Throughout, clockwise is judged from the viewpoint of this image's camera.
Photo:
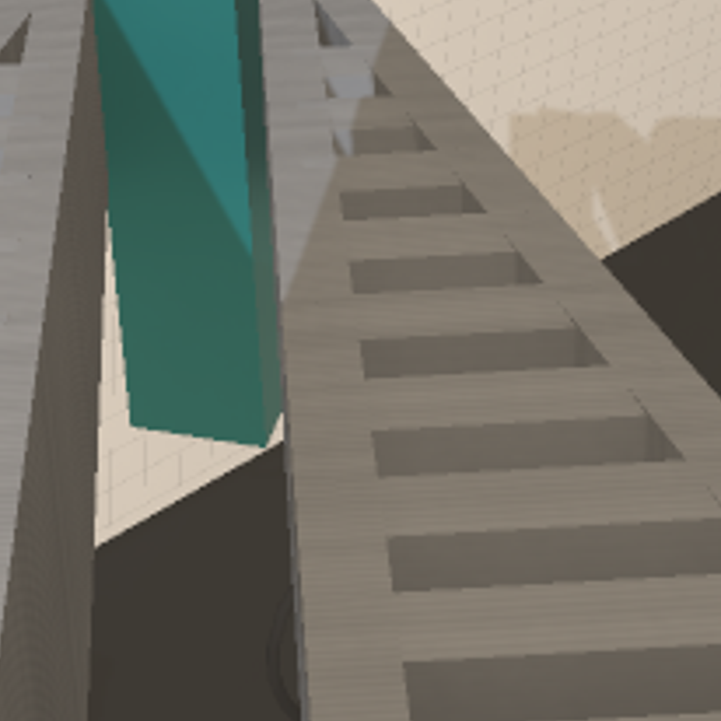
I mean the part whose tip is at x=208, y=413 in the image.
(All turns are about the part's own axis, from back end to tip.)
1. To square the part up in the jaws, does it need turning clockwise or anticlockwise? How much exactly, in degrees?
18 degrees anticlockwise
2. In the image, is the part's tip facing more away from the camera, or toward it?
Away
